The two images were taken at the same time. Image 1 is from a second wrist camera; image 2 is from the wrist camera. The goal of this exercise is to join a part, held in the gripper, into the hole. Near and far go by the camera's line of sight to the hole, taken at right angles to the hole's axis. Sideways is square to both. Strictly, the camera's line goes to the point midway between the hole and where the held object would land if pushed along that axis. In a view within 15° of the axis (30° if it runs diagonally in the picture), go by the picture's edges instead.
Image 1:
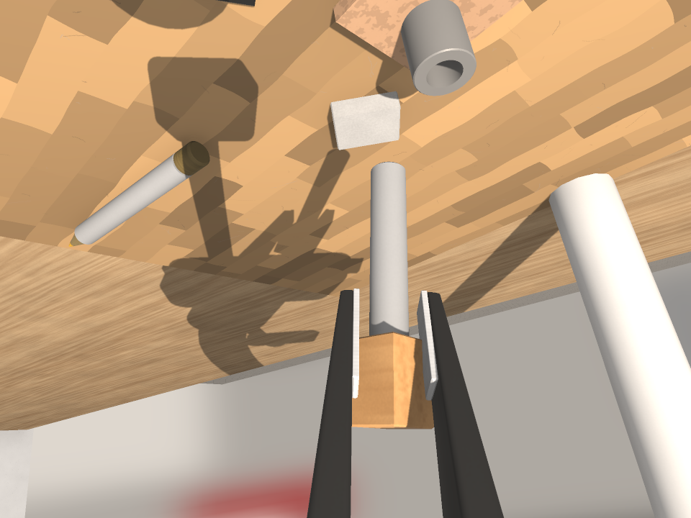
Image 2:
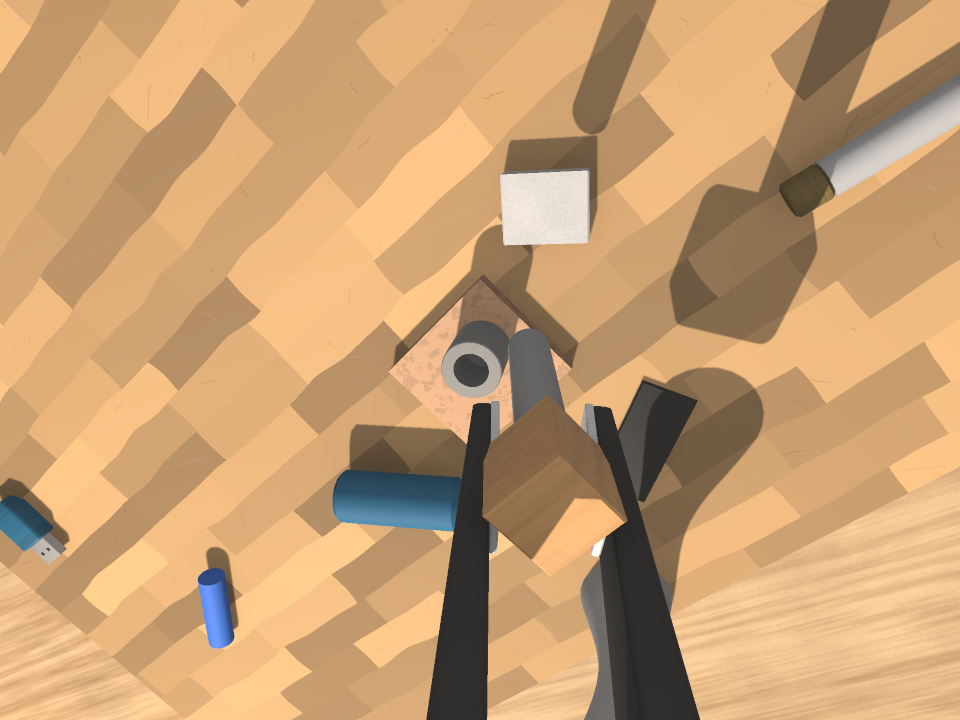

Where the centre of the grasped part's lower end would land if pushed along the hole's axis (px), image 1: [377, 119]
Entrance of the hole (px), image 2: [471, 370]
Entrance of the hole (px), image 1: [444, 74]
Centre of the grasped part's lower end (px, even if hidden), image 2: [528, 347]
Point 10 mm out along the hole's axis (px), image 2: [465, 382]
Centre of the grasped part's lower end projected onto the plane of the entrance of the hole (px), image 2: [536, 322]
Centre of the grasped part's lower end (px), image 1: [388, 170]
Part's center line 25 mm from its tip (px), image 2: [534, 382]
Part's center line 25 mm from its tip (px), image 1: [388, 236]
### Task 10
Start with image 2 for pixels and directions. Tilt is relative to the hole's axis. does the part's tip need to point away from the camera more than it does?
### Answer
no
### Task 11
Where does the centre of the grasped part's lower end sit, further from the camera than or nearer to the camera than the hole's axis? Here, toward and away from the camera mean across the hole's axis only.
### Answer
Nearer
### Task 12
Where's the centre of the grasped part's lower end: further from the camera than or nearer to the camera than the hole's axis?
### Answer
Nearer
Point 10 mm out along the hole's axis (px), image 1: [451, 98]
